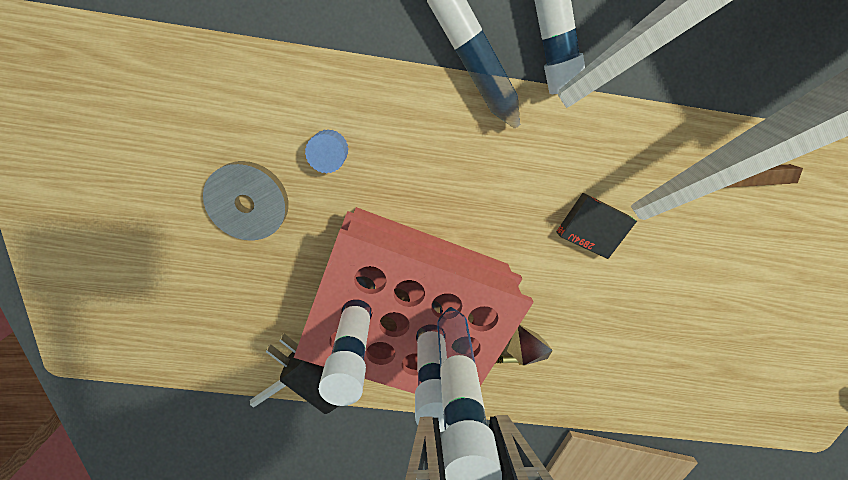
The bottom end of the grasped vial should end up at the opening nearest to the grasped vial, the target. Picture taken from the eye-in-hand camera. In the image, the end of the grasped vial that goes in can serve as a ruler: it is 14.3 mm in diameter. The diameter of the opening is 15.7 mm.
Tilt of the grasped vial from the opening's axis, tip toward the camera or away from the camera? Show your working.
Tip at [450, 310]
50 mm back along its center line: [459, 376]
If it were straight, that would be at [461, 384]
The difference has a component of 7.5 px toward the camera
At about 1.93 px/mm, that's 7.5 / 1.93 = 3.9 mm
Its back end leans asin(3.9 / 50) = 4° that way, so its tip points away from the camera
Answer: away
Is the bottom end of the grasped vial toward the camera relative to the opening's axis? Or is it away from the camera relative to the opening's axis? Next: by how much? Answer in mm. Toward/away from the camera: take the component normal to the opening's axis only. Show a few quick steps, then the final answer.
Tip at [450, 310], opening at [446, 306]
Gap along the axis ≈ 1.6 mm
Pushed straight in, it lands at [450, 308]
Its miss has a component of 2.2 px away from the camera
Scale that way ≈ 1.64 px/mm
Offset = 2.2 / 1.64 = 1.3 mm
Answer: away, 1.3 mm
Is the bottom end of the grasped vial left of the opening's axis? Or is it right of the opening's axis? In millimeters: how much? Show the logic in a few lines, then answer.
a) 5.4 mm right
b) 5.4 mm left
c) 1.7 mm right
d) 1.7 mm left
Tip at [450, 310], opening at [446, 306]
Gap along the axis ≈ 1.6 mm
Pushed straight in, it lands at [450, 308]
Its miss has a component of 3.3 px right
Scale that way ≈ 1.98 px/mm
Offset = 3.3 / 1.98 = 1.7 mm
Answer: c
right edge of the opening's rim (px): [462, 304]
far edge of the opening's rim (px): [448, 319]
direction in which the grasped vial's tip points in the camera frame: [0.01, -0.36, 0.93]
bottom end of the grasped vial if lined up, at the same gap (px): [447, 308]
